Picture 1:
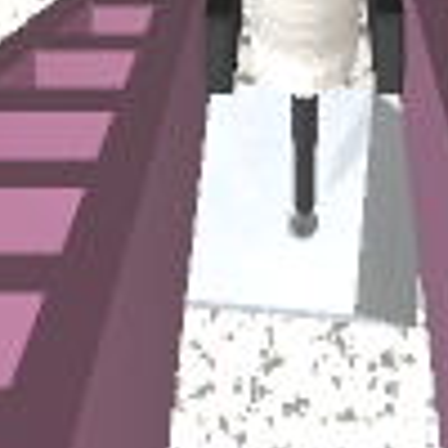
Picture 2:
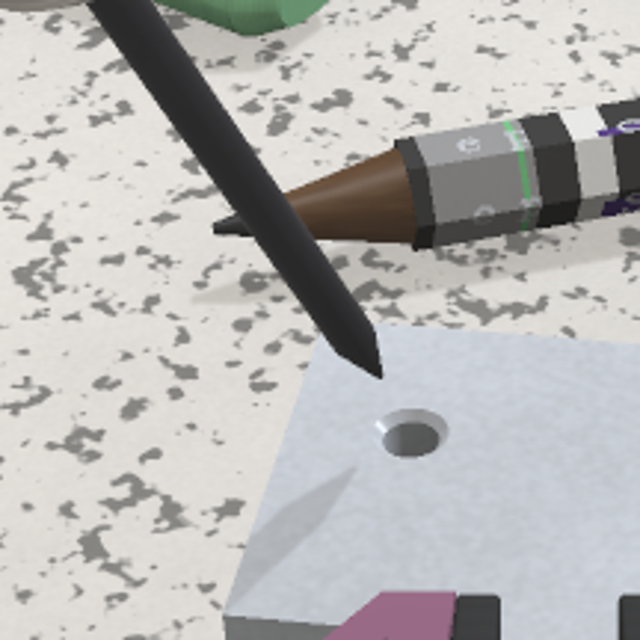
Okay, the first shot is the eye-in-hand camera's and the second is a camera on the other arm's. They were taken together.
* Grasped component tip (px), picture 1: x=304, y=216
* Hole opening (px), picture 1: x=303, y=221
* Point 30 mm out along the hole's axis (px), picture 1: x=214, y=185
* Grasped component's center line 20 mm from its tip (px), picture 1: x=304, y=140
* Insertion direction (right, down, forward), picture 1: [0.31, 0.34, 0.89]
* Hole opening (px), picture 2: x=410, y=432
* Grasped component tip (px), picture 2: x=380, y=376
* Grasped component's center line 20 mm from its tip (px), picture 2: x=239, y=174
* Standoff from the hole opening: 4.4 mm
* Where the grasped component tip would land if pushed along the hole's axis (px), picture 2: x=384, y=432
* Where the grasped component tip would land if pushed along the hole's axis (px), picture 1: x=315, y=221

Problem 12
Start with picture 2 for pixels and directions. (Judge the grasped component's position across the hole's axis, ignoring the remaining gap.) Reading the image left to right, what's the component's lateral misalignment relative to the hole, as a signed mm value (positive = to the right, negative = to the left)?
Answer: -1.6 mm

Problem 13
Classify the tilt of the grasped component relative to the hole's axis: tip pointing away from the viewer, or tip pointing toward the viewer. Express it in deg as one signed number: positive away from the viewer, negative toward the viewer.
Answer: 15

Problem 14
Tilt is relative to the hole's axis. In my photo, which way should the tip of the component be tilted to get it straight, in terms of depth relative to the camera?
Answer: Toward the camera
